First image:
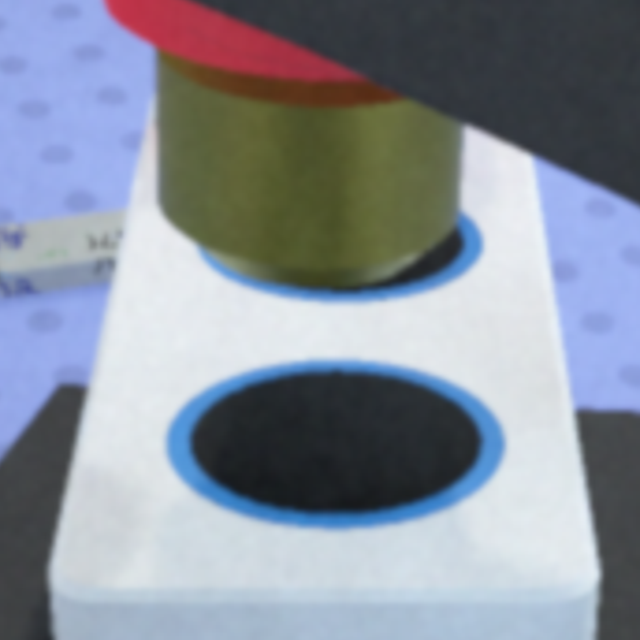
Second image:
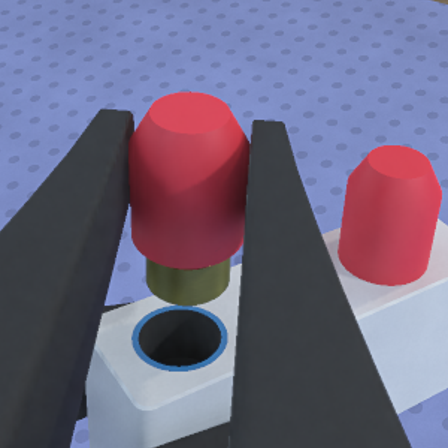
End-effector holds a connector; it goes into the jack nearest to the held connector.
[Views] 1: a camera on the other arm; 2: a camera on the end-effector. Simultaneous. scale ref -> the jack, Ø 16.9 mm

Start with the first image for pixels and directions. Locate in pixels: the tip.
(309, 240)
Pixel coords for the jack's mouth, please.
(337, 439)
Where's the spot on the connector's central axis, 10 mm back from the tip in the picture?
(312, 71)
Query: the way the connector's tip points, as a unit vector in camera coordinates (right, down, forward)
[-0.10, 0.83, 0.55]
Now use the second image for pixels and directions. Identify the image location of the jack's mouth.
(180, 337)
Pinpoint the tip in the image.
(188, 286)
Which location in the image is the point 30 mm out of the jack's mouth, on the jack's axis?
(182, 218)
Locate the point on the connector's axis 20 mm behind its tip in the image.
(189, 206)
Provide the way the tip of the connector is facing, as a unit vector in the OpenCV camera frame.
[-0.09, 0.81, 0.57]
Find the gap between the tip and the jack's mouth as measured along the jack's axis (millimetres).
11 mm
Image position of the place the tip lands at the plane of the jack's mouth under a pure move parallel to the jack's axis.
(187, 328)
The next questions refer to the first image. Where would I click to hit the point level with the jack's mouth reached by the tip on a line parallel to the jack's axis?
(311, 418)
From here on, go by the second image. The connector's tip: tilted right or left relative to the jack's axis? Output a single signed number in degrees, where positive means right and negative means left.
0
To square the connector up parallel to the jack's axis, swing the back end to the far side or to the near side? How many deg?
far side, 2°
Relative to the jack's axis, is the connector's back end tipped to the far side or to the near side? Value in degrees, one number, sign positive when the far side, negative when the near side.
-2
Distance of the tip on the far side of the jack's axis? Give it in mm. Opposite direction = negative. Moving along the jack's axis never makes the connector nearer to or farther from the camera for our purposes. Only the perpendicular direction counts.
3
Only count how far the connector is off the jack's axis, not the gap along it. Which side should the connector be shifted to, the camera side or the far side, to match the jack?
The camera side, 3 mm.
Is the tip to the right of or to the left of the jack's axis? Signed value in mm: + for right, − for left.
1
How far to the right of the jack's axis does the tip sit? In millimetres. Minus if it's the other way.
1
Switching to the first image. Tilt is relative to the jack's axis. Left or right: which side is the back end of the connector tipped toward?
Right
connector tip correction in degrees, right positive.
2
